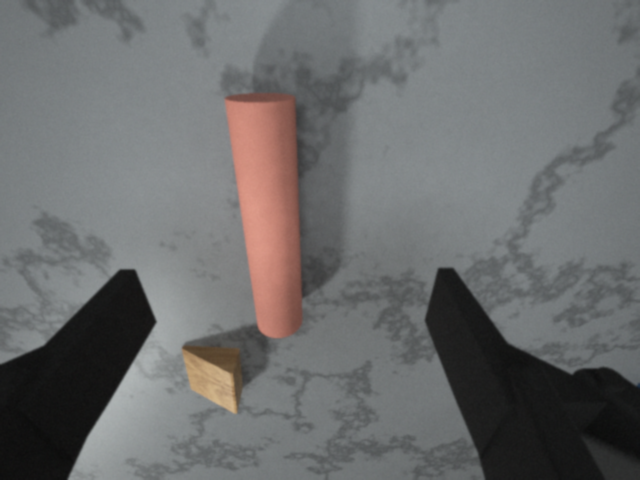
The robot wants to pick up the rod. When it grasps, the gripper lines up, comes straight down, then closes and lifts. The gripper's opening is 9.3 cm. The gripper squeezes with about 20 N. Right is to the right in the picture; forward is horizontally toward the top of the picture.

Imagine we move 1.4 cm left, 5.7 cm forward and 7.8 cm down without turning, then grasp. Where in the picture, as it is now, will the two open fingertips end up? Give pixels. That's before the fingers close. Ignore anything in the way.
[159, 80] and [368, 79]

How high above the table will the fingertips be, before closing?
0.7 cm

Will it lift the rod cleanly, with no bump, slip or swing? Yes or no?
Yes

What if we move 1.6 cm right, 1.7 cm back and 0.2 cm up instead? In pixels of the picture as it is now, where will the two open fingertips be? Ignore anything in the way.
[204, 337] and [468, 336]

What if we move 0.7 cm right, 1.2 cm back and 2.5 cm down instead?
[200, 276] and [422, 275]

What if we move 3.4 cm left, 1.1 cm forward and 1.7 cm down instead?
[65, 241] and [327, 239]

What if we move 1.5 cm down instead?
[165, 270] and [418, 268]
